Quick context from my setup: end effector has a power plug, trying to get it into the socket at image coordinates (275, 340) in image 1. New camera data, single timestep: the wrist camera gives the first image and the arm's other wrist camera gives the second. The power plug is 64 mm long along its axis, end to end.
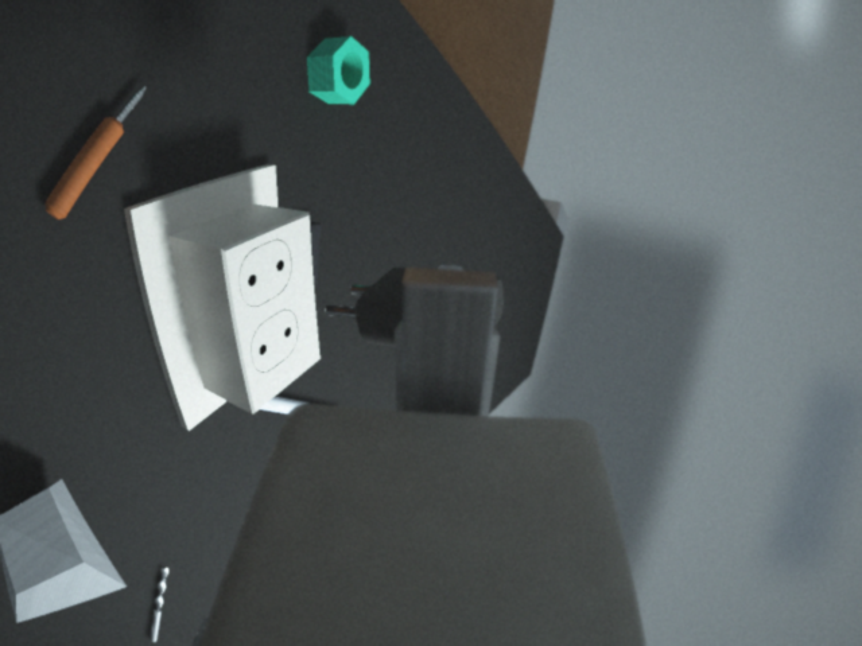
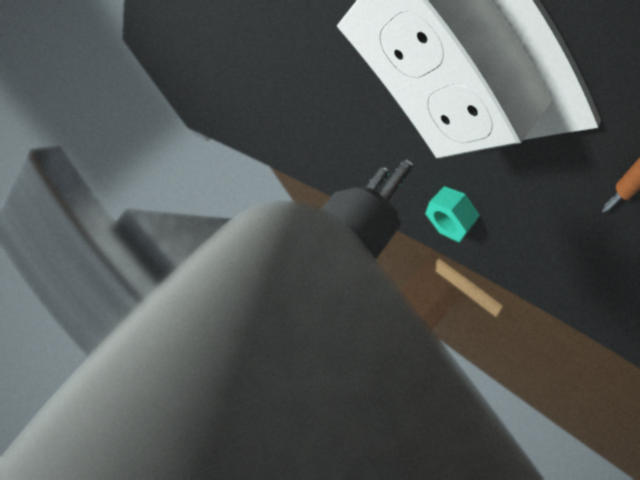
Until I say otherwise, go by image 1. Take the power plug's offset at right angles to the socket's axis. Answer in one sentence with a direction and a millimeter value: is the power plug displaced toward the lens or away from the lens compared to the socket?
It is displaced 21.7 mm toward the lens.
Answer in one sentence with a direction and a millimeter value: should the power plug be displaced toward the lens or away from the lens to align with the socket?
It should be displaced 21.7 mm away from the lens.
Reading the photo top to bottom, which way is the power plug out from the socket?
Toward the top
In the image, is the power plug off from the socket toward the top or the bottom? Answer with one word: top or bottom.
top
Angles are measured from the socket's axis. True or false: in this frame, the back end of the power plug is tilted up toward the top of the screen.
True
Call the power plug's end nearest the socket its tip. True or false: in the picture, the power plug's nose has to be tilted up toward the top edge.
True
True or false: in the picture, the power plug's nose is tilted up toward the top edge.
False
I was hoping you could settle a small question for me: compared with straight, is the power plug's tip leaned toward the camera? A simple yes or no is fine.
No
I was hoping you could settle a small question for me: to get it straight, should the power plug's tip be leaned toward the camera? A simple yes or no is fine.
Yes
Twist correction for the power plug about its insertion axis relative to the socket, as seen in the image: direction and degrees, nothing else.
clockwise 3°
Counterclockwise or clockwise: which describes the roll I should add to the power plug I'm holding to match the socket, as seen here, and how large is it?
Clockwise, 3°.
